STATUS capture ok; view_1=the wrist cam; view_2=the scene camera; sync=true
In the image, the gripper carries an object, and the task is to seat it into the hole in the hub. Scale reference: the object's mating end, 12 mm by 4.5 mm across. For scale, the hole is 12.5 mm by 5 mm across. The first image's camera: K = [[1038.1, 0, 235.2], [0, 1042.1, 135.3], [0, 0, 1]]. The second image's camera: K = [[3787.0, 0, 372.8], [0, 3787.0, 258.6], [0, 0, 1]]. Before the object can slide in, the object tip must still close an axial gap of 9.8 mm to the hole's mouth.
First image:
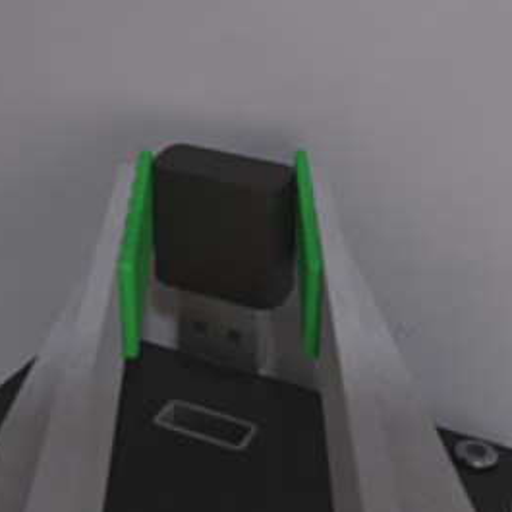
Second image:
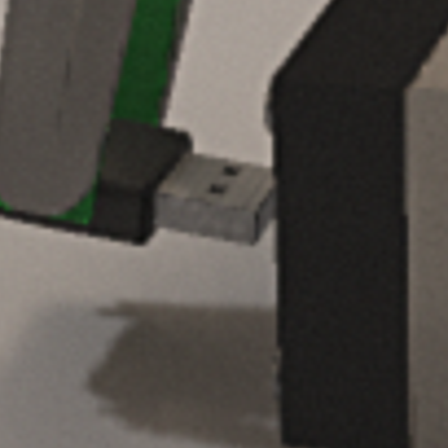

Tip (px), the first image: [223, 356]
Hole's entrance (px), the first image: [205, 424]
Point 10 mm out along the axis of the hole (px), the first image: [208, 362]
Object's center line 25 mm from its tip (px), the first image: [222, 198]
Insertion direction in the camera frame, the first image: [-0.05, 0.94, 0.34]
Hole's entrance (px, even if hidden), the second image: [353, 195]
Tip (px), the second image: [271, 207]
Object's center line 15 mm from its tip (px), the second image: [143, 183]
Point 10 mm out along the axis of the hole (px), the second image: [266, 187]
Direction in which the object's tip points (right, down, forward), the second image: [0.97, 0.18, -0.19]
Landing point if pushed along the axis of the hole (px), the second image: [355, 215]
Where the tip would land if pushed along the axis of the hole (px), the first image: [221, 415]
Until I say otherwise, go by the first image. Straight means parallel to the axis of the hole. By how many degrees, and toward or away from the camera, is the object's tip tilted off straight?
5 degrees, away from the camera.
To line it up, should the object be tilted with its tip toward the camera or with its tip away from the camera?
Tilt it 5° with its tip toward the camera.
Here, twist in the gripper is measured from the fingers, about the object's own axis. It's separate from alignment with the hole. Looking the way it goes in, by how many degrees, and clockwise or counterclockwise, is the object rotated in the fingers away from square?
It's rotated 25° clockwise away from square.
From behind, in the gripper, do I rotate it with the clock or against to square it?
against
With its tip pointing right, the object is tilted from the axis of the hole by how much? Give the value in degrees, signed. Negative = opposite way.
3
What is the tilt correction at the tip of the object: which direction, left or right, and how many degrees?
Left, 3°
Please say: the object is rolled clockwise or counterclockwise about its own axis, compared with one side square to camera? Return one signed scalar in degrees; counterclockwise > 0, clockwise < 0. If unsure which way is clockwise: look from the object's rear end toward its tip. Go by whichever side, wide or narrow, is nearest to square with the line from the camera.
-26
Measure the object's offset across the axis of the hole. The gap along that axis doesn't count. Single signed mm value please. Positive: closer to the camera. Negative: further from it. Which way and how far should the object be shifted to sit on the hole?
2.2
